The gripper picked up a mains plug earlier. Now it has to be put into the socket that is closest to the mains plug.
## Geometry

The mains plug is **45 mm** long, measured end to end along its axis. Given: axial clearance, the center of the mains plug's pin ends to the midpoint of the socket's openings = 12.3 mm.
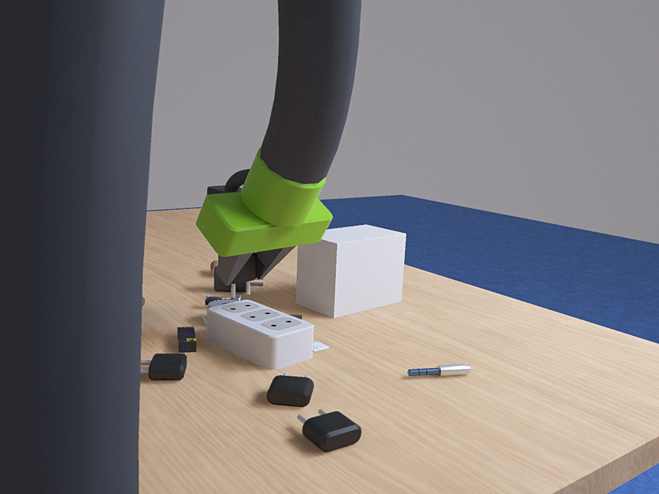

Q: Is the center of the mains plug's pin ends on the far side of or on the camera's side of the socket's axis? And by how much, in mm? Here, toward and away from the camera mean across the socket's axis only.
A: Unclear from this view: probably between 5 mm to the camera's side and 10 mm to the far side. A closer look or another angle would help.
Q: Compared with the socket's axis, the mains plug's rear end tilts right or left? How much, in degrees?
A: right, 0.1°
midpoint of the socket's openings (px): (240, 307)
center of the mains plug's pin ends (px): (240, 295)
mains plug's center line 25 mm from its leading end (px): (241, 272)
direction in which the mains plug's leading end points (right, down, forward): [-0.04, 0.98, 0.22]
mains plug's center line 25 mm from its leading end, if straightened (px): (241, 272)
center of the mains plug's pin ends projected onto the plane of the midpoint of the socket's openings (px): (240, 307)
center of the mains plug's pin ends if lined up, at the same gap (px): (240, 295)
